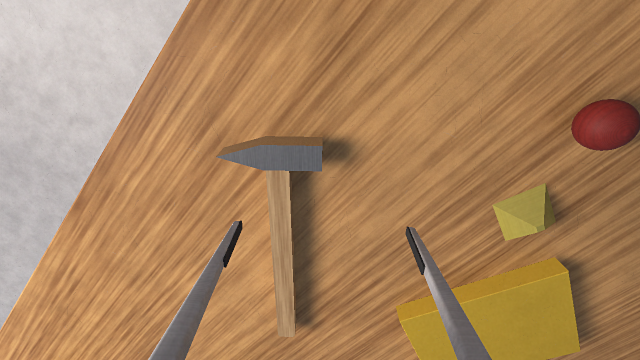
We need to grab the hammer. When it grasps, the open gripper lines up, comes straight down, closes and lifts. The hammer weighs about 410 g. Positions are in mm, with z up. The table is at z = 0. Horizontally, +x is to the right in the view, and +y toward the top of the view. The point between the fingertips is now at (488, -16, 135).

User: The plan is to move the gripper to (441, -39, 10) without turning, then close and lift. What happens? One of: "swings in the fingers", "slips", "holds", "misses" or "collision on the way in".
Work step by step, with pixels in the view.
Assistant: Open fingertips: (229, 168) and (323, 171)
Their height above the table: 10 mm
Way in: clear.
The fingers overlap it by 8 mm from their tips.
Width at the pads: 21 mm
Once gripped, the pads press on it head-on.
Weight: about 410 g
Center of mass: (281, 171), 2 mm horizontally from the middle of where it's gripped
The pads can hold that.
Answer: holds

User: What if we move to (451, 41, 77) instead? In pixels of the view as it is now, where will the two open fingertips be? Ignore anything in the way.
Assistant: (197, 99) and (338, 104)

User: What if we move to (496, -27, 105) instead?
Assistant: (267, 211) and (405, 216)

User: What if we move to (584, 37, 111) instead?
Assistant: (418, 120) and (586, 126)

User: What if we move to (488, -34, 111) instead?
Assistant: (254, 226) and (393, 231)

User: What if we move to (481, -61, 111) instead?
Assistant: (249, 257) and (380, 262)

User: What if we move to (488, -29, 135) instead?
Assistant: (245, 243) and (402, 249)

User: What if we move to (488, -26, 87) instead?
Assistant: (260, 197) and (388, 201)
